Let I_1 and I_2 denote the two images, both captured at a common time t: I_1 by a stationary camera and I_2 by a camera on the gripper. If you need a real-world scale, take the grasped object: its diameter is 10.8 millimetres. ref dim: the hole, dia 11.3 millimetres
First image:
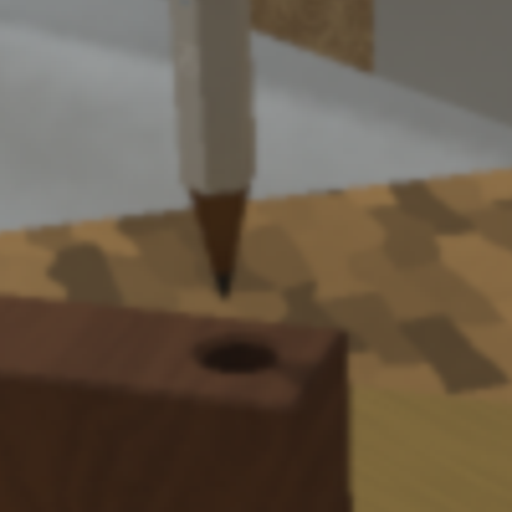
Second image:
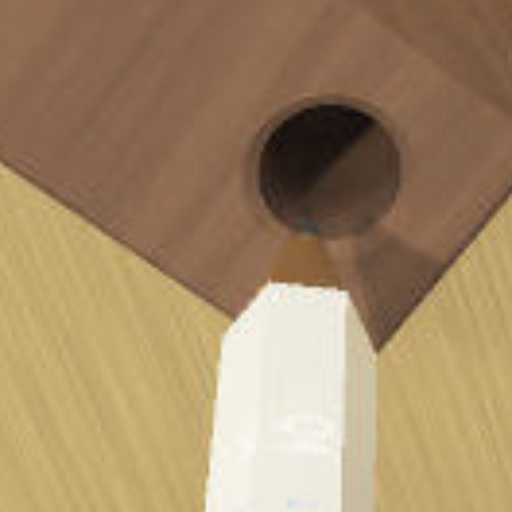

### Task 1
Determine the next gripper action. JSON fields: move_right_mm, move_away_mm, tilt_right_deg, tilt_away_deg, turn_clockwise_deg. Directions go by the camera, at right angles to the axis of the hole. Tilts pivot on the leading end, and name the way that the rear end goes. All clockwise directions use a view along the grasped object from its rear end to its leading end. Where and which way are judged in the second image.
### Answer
{"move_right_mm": 1.9, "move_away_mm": 0.2, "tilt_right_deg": 2, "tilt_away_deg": -4, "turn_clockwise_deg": 0}
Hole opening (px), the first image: (239, 352)
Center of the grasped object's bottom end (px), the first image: (224, 297)
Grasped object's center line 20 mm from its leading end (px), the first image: (217, 167)
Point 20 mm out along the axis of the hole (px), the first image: (234, 221)
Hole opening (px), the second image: (329, 179)
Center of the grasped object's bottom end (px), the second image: (306, 223)
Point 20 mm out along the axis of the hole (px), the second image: (332, 289)
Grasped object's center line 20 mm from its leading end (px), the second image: (298, 357)
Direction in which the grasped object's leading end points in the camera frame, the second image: [0.06, -0.63, 0.77]
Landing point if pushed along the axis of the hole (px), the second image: (305, 177)
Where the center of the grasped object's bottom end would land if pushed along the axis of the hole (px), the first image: (226, 354)
